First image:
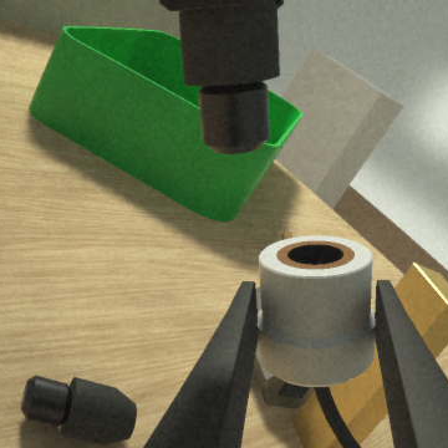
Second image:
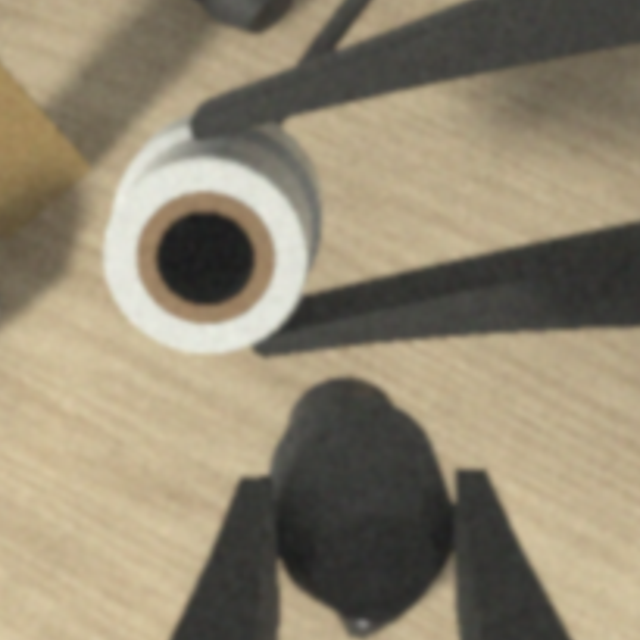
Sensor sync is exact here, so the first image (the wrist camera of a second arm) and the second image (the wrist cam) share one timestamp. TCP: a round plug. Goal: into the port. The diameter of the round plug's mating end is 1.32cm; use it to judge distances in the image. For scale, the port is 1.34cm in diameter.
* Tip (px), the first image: (237, 147)
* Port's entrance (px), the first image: (315, 254)
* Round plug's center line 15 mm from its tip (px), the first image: (231, 72)
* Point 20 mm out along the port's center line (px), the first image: (314, 172)
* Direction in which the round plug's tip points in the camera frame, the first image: [0.01, 0.84, 0.54]
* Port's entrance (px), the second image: (205, 258)
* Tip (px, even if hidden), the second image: (341, 422)
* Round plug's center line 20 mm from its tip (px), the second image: (359, 500)
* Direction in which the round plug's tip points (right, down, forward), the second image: [-0.13, -0.51, 0.85]
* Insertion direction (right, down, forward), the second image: [-0.04, -0.51, 0.86]
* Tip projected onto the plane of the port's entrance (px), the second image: (342, 337)
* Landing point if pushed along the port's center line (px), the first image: (244, 280)

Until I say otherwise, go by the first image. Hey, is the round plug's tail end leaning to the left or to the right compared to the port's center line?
Left

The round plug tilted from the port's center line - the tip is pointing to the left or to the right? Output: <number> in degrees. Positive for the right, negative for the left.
2

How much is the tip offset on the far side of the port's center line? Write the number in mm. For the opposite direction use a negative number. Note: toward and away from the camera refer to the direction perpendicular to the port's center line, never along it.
-14

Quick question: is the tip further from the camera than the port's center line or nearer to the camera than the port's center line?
Nearer

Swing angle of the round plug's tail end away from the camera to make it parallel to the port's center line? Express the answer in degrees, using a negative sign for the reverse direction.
5

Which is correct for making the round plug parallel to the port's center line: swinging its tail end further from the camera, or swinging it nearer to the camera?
Further

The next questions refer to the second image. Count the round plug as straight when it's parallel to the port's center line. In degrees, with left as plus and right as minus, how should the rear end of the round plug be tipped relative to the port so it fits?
+5°

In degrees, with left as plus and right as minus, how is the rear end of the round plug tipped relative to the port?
-5°
